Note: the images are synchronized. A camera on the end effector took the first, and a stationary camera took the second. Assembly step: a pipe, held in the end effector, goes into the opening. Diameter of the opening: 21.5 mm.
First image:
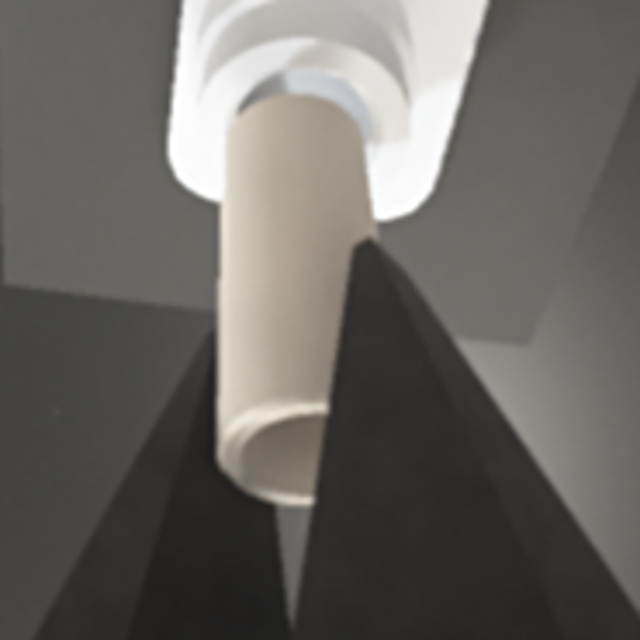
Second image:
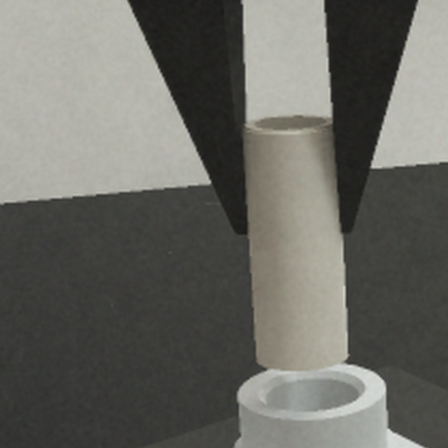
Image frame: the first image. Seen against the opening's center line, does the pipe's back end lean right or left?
Right
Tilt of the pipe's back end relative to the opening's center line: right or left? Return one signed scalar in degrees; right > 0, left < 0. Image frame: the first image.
3
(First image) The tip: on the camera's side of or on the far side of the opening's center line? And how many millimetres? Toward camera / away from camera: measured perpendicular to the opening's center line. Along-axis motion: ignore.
3.5 mm to the camera's side
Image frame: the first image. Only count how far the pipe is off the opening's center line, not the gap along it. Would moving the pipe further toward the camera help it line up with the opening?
No
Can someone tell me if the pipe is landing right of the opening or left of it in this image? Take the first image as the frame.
It's landing left of it.
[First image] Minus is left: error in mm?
-1.3 mm
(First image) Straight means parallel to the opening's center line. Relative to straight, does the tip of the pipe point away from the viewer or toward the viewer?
toward
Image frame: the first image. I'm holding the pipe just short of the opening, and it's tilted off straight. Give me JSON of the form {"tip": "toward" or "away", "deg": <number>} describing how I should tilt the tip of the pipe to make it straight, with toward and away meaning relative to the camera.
{"tip": "away", "deg": 3}
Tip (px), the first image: (294, 151)
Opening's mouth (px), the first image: (303, 134)
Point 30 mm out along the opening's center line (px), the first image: (302, 264)
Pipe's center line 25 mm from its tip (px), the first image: (301, 274)
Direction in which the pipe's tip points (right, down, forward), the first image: [-0.04, -0.69, 0.72]
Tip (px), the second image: (302, 357)
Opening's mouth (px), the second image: (311, 390)
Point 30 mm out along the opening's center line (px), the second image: (304, 265)
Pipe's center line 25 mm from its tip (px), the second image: (296, 248)
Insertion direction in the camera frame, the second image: [0.03, 0.92, 0.39]
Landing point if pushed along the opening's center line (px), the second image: (304, 396)
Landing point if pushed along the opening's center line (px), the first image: (294, 115)
